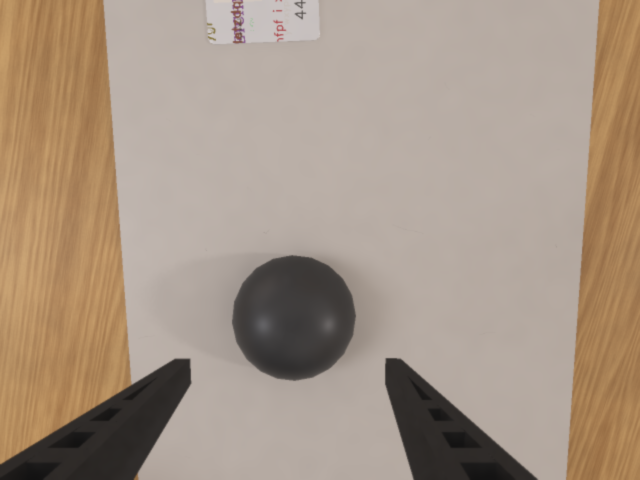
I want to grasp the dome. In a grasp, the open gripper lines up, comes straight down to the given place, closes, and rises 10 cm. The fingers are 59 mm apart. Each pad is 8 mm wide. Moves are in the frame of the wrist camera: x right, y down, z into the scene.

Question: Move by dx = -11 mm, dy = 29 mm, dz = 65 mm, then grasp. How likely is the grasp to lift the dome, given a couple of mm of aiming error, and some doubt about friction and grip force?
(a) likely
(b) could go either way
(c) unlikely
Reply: c

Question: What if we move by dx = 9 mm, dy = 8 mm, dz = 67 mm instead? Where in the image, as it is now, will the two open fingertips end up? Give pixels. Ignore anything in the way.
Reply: (257, 337) and (378, 337)

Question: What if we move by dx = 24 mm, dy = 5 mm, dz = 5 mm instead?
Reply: (271, 379) and (457, 379)

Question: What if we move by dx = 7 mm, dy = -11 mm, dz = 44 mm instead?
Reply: (243, 307) and (382, 307)

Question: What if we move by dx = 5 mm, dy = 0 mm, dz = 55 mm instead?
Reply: (245, 327) and (374, 326)

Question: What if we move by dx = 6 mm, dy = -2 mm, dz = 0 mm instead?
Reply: (212, 365) and (406, 365)

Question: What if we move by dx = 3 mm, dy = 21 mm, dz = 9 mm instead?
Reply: (210, 425) and (389, 425)

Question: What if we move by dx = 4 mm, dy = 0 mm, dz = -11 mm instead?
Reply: (190, 385) and (407, 385)

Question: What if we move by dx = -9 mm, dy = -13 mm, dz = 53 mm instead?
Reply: (213, 299) and (344, 299)
